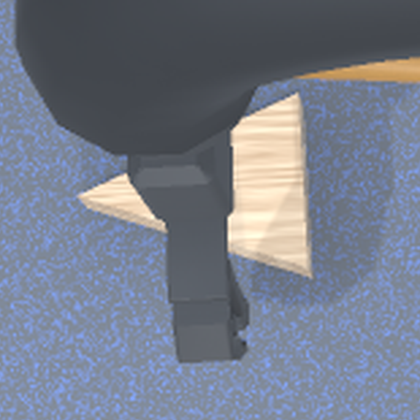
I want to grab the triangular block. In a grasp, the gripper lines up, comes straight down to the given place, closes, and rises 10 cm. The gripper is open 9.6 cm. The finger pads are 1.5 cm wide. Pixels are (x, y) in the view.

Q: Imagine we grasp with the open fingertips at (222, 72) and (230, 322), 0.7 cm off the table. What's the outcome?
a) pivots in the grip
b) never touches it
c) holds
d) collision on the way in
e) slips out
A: c
